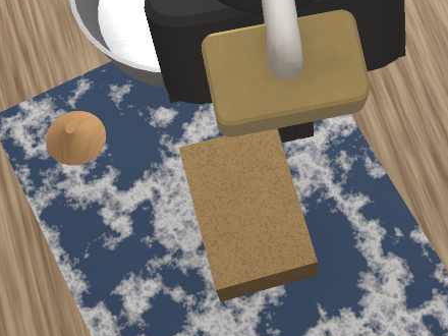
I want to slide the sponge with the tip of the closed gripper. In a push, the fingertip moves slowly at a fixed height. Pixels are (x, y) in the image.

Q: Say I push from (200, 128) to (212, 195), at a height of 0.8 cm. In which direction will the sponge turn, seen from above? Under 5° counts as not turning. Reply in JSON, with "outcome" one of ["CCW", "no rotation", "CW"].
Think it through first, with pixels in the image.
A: In the image, it goes mostly down.
The center of mass is at (248, 211).
The push's line passes left of the center of mass.
Pushing down, left of the center of mass, turns it counterclockwise.
Answer: {"outcome": "CCW"}
